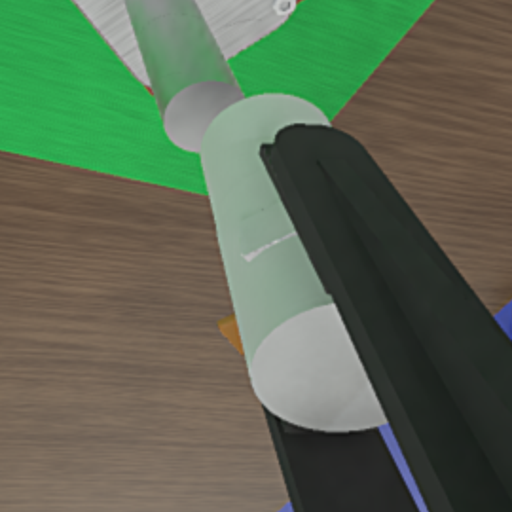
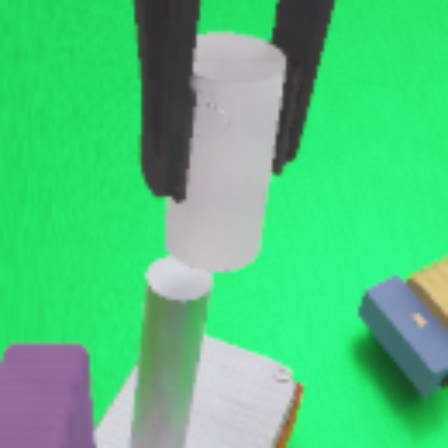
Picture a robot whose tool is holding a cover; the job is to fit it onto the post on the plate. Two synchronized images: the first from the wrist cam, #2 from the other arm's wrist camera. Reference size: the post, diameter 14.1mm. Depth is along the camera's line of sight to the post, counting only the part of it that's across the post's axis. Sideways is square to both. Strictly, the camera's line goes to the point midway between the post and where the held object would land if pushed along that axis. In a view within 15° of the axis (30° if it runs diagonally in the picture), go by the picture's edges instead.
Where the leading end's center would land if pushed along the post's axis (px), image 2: (204, 290)
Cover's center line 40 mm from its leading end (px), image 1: (344, 362)
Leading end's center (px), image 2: (212, 243)
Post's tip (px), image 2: (179, 277)

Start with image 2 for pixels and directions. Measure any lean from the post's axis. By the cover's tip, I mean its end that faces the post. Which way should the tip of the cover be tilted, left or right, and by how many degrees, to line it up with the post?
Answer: Left, 3 degrees

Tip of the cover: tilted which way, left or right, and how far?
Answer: 3° to the right

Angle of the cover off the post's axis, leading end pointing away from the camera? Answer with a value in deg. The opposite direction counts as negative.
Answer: -4

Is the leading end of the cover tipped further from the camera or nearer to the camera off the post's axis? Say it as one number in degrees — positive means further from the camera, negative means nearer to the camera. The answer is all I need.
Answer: -4
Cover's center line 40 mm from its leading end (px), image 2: (230, 61)

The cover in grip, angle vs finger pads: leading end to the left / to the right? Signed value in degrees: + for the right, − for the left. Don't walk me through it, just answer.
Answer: -1
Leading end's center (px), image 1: (265, 148)
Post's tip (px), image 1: (206, 117)
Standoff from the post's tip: 13.2 mm
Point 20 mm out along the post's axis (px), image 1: (236, 191)
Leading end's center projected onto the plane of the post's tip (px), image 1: (243, 102)

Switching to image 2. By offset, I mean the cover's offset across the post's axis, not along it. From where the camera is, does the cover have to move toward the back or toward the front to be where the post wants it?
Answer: back

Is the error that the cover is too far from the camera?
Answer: No

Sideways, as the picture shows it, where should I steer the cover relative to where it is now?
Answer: Further left

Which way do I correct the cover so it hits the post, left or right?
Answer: left
